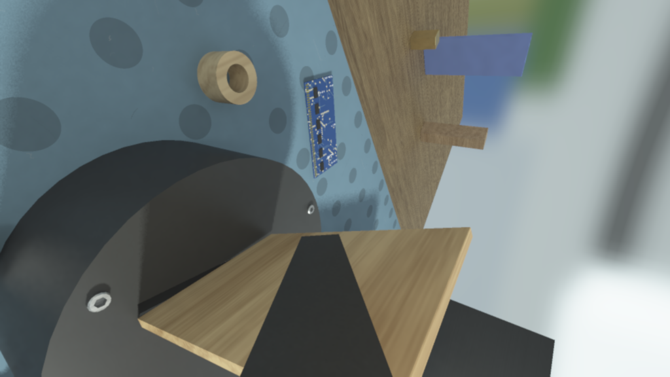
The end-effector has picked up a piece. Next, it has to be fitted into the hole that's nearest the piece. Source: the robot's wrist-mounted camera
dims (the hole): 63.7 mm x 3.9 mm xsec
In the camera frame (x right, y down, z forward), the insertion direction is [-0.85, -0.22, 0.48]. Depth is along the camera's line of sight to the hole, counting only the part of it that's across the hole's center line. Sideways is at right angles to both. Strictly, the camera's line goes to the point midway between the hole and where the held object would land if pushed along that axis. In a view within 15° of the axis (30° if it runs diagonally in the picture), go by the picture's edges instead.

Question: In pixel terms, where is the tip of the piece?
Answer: [219, 271]
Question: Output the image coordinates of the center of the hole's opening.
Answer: [220, 269]
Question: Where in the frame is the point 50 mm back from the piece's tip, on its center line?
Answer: [301, 280]
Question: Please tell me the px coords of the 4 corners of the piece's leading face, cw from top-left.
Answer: [137, 318], [271, 234], [273, 240], [141, 327]
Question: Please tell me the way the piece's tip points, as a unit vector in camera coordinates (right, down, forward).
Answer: [-0.78, 0.12, 0.61]
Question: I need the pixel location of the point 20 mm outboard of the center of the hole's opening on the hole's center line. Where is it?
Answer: [252, 286]
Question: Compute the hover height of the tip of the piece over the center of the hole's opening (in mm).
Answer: 1.3 mm
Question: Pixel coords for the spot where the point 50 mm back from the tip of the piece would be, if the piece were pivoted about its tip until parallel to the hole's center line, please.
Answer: [313, 323]
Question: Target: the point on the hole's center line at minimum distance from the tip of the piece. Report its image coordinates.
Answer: [222, 270]
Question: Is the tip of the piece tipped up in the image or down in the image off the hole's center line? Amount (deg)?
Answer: Down, 10.9°
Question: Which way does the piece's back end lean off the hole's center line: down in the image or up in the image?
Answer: Up
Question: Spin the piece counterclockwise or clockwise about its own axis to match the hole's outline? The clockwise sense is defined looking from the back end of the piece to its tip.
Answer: Clockwise
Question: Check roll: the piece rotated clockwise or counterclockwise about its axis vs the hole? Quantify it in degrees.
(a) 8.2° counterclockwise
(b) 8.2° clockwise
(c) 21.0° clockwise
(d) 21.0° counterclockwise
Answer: a
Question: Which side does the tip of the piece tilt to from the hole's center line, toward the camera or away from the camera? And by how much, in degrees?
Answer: Away, 18.3°
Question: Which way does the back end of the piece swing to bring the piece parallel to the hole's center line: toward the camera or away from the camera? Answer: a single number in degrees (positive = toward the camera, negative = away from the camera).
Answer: -18.3
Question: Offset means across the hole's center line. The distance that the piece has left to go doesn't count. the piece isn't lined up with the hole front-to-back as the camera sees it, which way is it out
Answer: forward, toward the camera
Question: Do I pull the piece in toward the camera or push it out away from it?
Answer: Push it out away from the camera, 1.2 mm.
